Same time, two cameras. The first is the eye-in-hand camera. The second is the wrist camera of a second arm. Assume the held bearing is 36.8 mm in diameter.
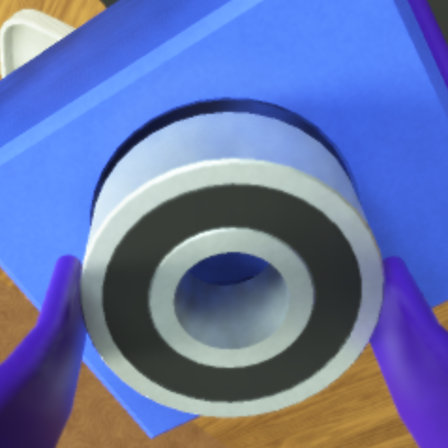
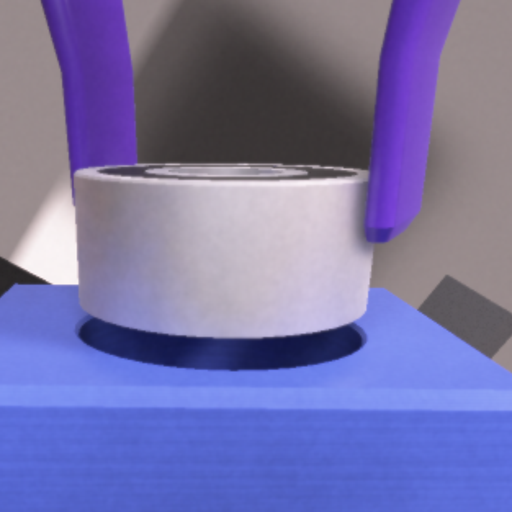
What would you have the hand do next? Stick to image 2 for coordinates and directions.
It's lined up and straight, so push it straight in.
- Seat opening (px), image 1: (224, 228)
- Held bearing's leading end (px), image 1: (225, 242)
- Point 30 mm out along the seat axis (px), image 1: (237, 357)
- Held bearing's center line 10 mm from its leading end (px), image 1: (229, 279)
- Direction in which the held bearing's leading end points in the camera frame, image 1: [0.01, -0.54, 0.84]
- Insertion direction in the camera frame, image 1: [0.01, -0.55, 0.83]
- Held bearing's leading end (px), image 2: (220, 298)
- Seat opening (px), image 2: (218, 327)
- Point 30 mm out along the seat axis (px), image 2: (229, 73)
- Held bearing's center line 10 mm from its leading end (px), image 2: (223, 218)
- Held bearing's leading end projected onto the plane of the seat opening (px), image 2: (219, 326)
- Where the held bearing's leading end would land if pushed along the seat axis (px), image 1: (224, 228)
